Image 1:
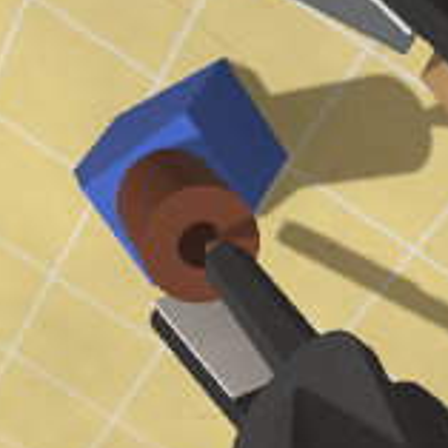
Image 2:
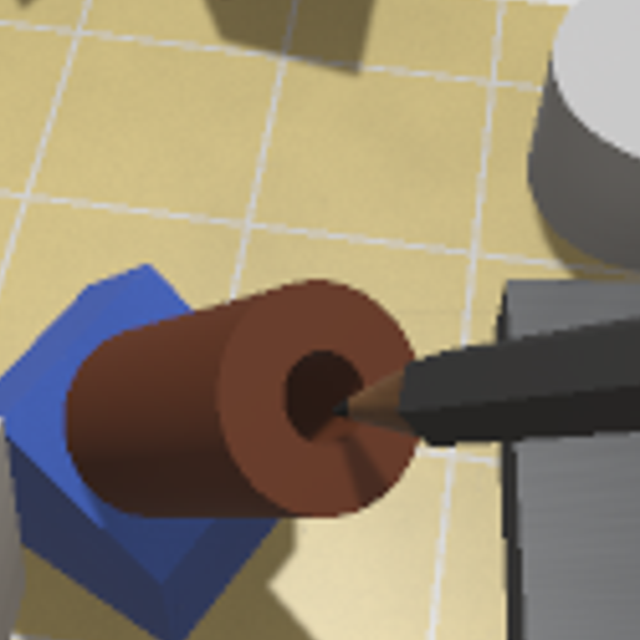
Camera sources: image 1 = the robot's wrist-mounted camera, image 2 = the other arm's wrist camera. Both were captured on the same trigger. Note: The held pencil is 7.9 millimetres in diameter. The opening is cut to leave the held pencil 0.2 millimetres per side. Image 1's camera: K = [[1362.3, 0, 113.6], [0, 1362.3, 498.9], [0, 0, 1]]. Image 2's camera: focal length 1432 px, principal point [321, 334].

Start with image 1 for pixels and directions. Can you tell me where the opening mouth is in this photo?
[201, 245]
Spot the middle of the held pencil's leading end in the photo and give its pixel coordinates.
[208, 241]
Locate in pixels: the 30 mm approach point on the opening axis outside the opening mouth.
[236, 292]
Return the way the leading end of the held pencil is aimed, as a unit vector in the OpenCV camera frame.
[-0.12, -0.41, 0.90]
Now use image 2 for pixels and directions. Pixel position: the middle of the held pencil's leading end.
[336, 410]
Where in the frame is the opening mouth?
[325, 397]
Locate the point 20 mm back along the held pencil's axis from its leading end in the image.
[474, 393]
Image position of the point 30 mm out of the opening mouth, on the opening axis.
[549, 366]
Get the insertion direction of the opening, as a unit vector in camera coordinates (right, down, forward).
[-0.51, 0.11, 0.85]
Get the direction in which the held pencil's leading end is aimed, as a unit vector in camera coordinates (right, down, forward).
[-0.51, 0.11, 0.85]
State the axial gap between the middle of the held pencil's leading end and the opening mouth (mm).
0.2
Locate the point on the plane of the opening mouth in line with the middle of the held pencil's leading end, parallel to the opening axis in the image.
[335, 411]
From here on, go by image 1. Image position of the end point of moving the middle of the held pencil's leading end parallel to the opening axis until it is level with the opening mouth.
[208, 240]
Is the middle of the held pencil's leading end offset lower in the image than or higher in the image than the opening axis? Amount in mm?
0.7 mm higher
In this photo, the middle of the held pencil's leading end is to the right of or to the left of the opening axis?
Right
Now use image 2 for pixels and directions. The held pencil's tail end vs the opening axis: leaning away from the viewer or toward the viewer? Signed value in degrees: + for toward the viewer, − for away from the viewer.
0
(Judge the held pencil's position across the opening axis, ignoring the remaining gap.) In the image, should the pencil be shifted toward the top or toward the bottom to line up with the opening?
Toward the top
